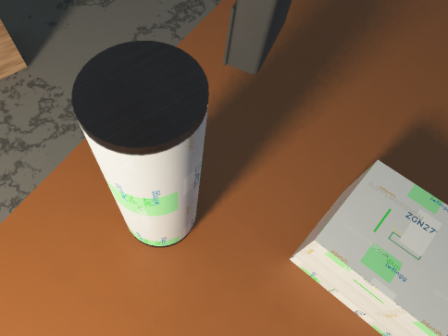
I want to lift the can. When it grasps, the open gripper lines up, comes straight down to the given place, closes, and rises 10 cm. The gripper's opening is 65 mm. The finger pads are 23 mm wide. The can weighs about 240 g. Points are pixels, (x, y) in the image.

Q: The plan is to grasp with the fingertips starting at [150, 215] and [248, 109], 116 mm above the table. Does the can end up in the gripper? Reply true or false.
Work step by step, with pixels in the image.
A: Way in: clear.
The fingers overlap it by 18 mm from their tips.
They meet a corner or a slope.
That's too steep for friction to hold.
Answer: false
